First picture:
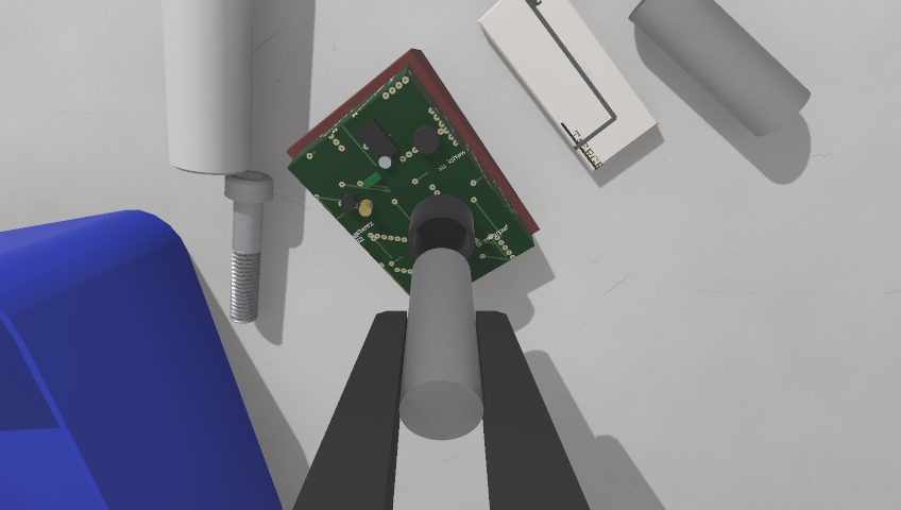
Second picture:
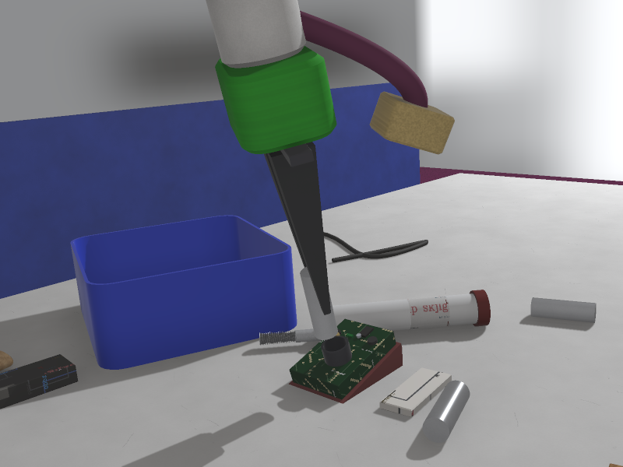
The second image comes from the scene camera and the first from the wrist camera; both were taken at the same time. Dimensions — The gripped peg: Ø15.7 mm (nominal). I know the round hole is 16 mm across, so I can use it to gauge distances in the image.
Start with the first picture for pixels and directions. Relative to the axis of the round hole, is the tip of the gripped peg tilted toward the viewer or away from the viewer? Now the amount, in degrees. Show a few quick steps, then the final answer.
If it were straight, the gripped peg would be seen about 34° from end-on
It's seen about 32° from end-on
Its rear end leans 34 - 32 = 2° toward the viewer, so its tip points away from the viewer
Final answer: Away, 2°
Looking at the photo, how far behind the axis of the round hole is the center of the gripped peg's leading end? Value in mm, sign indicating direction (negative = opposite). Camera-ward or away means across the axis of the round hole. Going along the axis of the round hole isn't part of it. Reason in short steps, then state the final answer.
The first picture: tip at (441, 273), round hole at (441, 242)
The second picture: tip at (326, 332), round hole at (334, 344)
Let g be the gap along the axis, d the offset away from the first picture's camera, and s the offset to the right in the first picture
s ≈ 0.3 mm
In the first picture it looks 8.4 mm out along the axis: 0.51 g + 0.86 d = 8.4
In the second picture it looks 8.6 mm out along the axis: 0.83 g - 0.04 d - 0.56 s = 8.6
Solving: g = 10.7 mm, d = 3.4 mm
Final answer: 3.4
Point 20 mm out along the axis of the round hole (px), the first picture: (439, 282)
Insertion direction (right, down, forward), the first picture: [0.02, -0.53, 0.85]
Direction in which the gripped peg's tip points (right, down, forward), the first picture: [0.00, -0.51, 0.86]
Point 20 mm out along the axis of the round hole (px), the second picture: (328, 319)
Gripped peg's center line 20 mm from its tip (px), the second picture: (320, 307)
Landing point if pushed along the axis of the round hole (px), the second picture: (330, 345)
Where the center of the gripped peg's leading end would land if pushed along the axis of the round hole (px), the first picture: (442, 252)
